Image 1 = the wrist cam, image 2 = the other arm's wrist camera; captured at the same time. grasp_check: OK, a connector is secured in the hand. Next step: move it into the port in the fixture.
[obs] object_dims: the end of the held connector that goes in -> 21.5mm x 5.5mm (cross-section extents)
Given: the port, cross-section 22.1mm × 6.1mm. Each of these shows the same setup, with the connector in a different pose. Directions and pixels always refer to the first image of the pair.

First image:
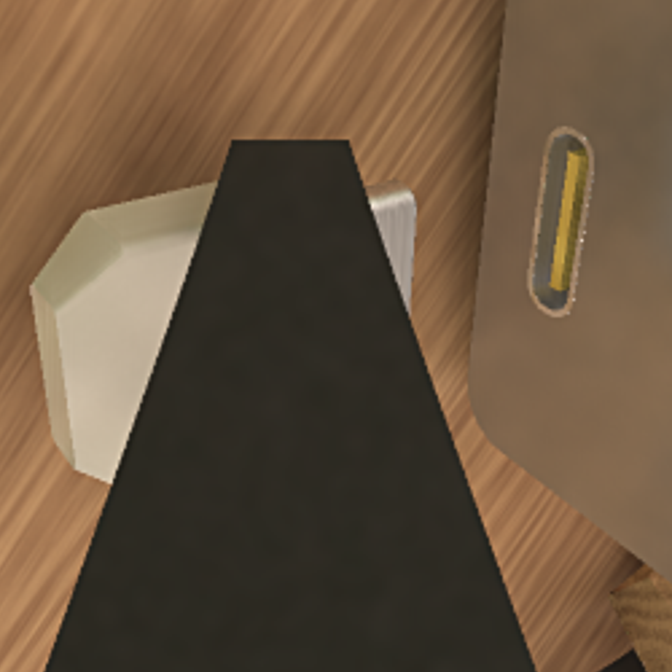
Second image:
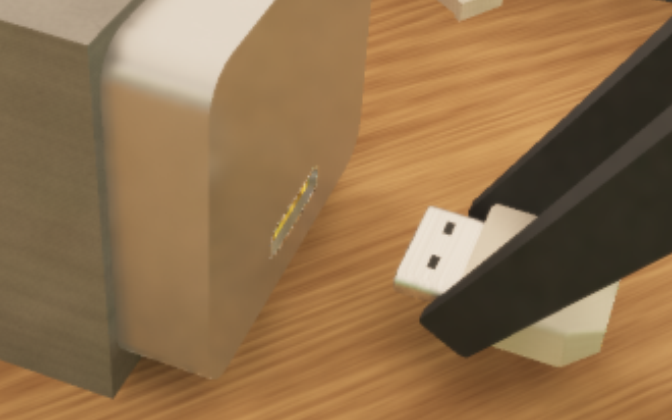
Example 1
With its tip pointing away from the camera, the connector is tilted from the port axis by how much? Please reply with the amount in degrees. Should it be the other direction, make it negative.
0
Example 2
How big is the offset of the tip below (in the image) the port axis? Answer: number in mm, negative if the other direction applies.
0.0
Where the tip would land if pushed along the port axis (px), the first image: x=559, y=225
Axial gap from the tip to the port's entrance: 23.5 mm

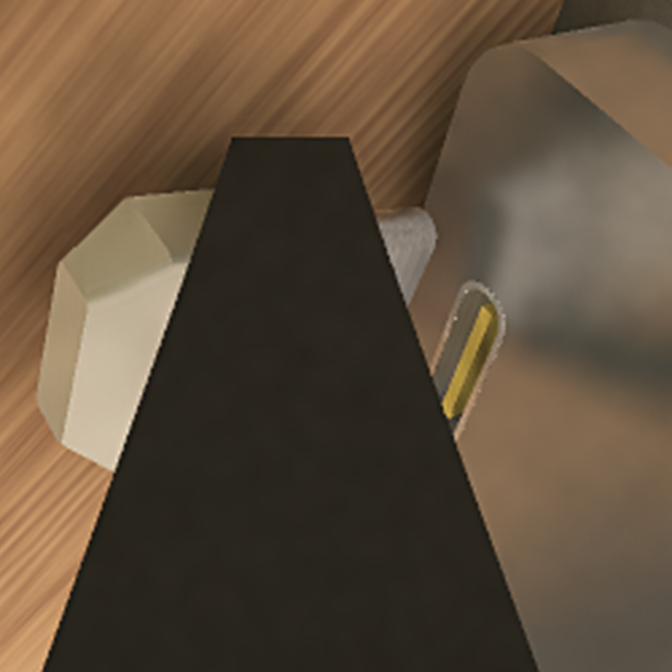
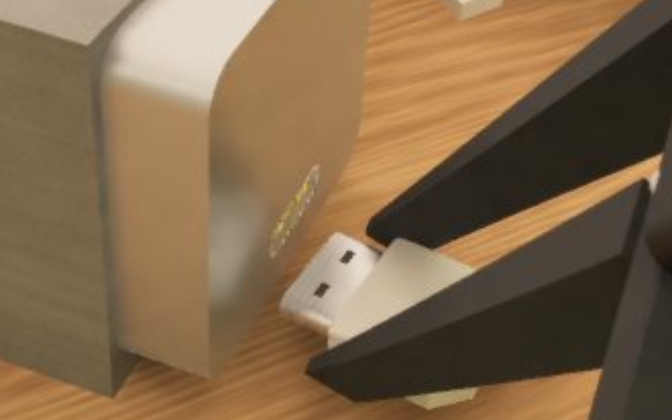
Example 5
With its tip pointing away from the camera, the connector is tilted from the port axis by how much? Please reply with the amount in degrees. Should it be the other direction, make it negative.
7
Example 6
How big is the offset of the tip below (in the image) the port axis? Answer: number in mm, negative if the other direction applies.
-9.9
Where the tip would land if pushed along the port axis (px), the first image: x=438, y=279
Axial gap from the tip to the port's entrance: 6.1 mm

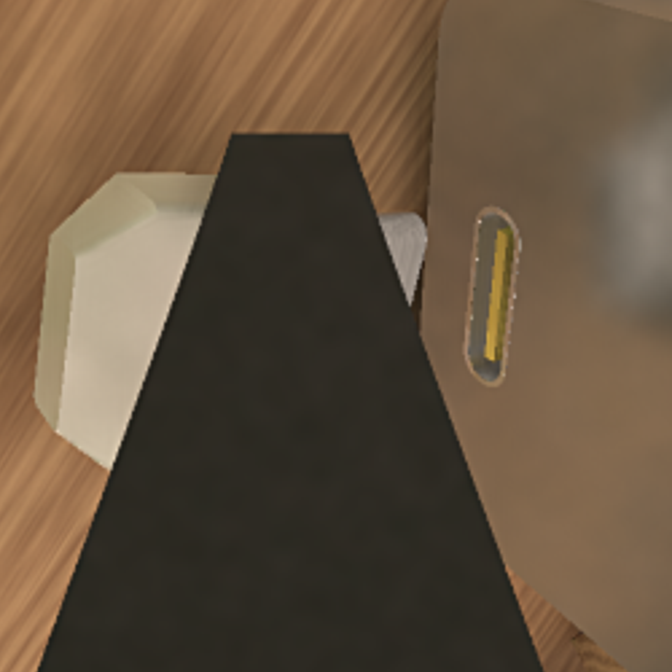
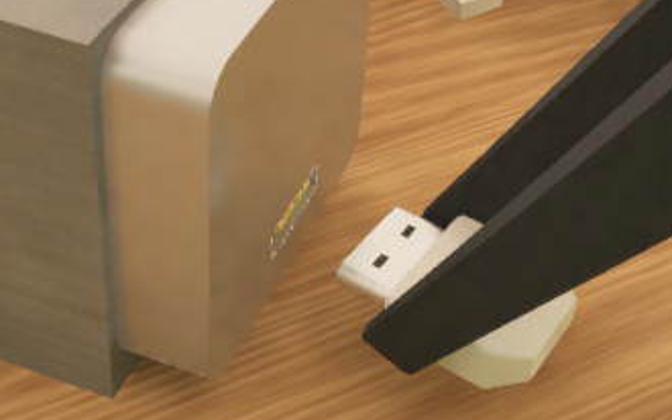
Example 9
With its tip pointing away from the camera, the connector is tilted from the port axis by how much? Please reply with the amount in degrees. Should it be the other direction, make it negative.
7
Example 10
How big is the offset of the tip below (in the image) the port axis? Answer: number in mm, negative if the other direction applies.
-2.6
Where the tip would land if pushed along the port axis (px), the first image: x=508, y=270
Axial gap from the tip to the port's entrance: 16.4 mm
